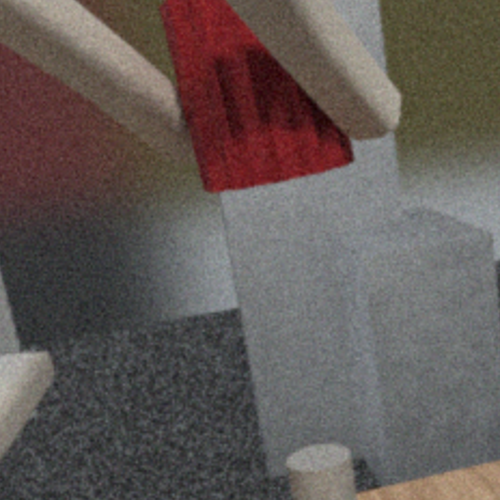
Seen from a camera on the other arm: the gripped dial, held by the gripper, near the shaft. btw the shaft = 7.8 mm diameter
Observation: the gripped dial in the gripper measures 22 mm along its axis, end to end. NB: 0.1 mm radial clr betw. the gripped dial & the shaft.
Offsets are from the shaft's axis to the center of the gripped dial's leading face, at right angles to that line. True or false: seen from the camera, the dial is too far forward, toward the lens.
False

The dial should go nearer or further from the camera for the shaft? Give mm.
Nearer, 11.9 mm.

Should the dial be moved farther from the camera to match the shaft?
No

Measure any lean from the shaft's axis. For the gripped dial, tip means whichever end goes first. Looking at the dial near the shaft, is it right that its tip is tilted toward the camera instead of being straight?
Yes

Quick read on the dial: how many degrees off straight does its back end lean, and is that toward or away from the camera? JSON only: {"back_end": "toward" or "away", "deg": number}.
{"back_end": "away", "deg": 2}

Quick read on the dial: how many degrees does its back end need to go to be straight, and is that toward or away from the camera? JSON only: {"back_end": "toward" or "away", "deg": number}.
{"back_end": "toward", "deg": 2}

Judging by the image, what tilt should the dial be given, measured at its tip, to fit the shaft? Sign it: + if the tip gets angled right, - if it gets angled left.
-4°
